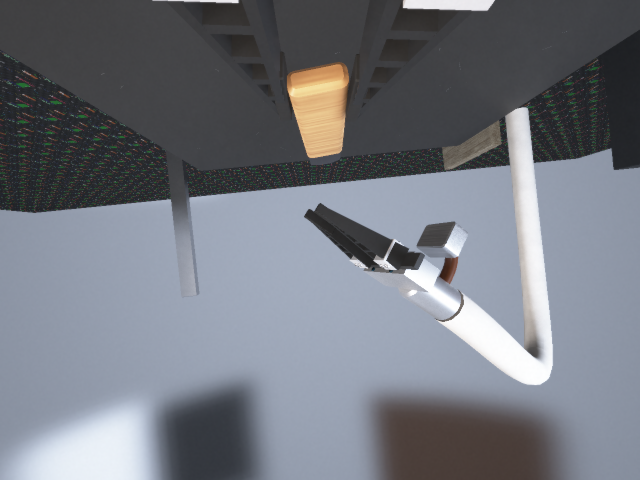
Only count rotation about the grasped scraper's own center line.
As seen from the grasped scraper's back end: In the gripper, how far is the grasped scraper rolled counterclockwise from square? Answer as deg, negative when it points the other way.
11
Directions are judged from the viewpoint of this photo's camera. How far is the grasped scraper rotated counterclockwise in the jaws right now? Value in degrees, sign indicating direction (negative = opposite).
11
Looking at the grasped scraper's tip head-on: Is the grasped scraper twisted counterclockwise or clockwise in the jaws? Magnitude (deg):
11 degrees clockwise
